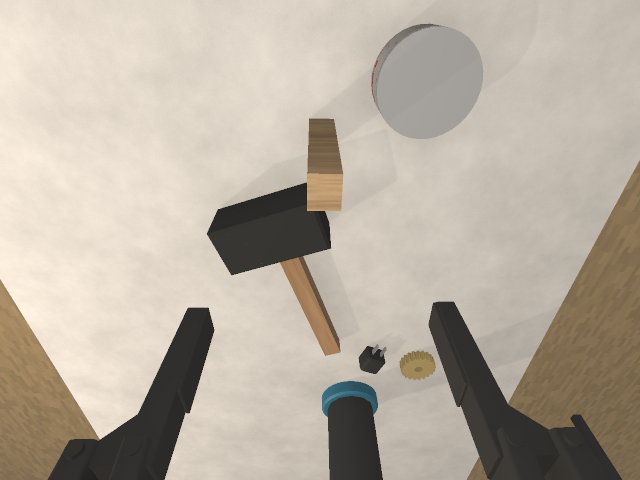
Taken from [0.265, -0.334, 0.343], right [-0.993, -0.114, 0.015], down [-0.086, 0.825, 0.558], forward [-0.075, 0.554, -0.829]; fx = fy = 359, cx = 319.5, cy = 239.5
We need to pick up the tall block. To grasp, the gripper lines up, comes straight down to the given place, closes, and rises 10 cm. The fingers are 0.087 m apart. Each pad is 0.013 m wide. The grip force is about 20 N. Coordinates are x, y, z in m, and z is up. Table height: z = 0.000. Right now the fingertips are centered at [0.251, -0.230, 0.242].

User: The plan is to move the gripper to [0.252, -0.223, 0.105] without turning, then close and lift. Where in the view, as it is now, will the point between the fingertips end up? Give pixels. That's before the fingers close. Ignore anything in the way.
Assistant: [316, 183]

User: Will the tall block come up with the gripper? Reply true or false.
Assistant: true
